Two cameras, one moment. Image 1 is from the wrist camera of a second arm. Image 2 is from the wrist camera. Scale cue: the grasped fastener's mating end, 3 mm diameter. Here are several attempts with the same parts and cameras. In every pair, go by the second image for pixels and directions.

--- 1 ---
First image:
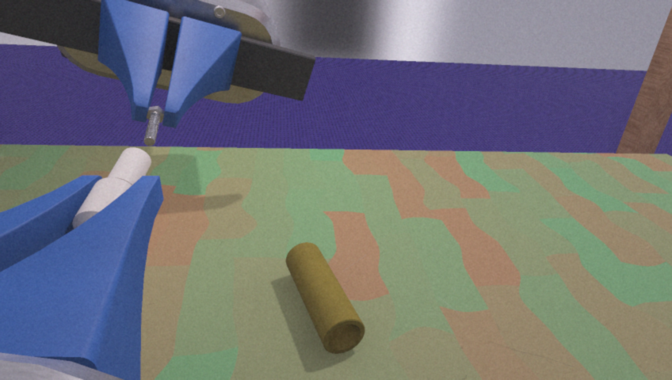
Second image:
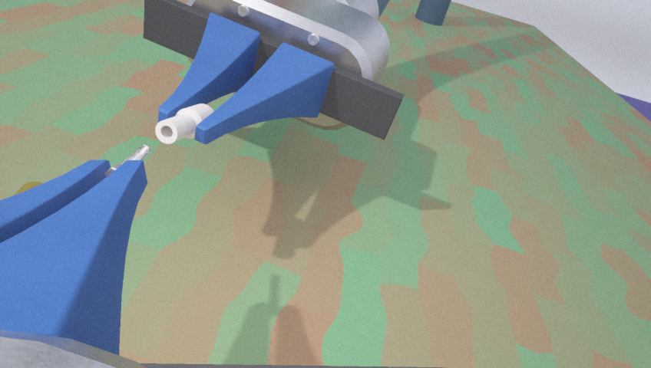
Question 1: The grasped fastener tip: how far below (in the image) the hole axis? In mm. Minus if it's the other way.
2.3
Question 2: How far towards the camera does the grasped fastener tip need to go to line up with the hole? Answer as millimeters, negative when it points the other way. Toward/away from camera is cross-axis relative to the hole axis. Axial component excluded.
1.0
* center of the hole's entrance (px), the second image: (166, 132)

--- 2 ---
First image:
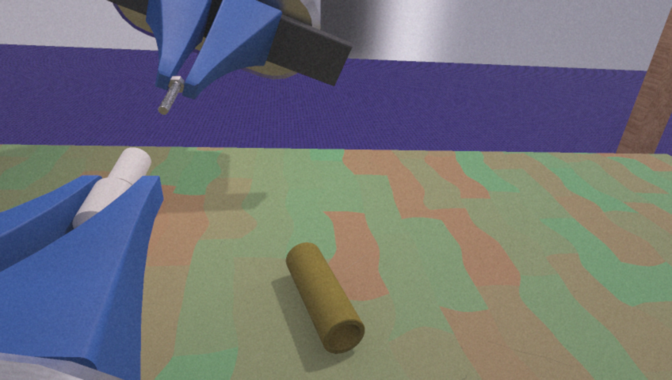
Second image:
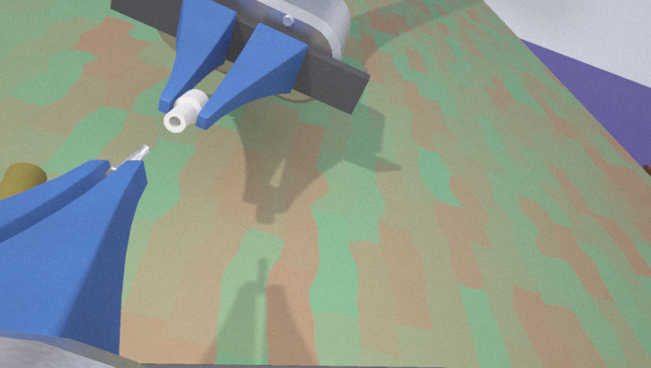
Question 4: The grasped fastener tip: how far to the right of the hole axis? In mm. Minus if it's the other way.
0.0
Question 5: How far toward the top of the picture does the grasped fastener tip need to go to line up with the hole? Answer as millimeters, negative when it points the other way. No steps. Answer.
0.0
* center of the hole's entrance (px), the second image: (174, 122)

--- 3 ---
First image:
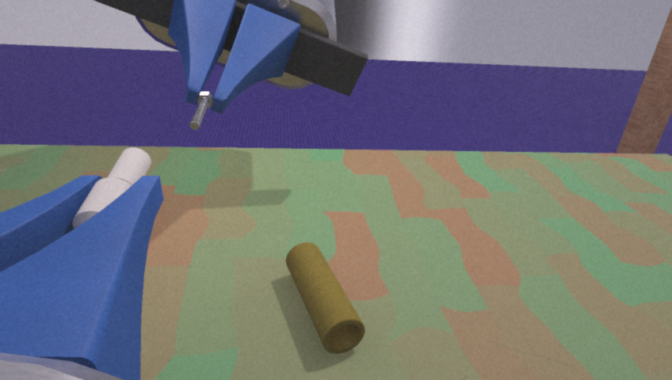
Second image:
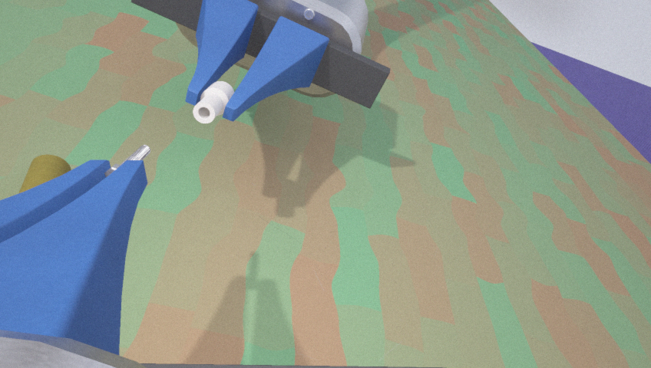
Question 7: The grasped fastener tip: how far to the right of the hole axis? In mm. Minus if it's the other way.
-9.7
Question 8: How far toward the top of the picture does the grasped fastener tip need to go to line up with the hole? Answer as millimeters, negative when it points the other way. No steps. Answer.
2.8
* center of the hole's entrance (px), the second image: (204, 113)
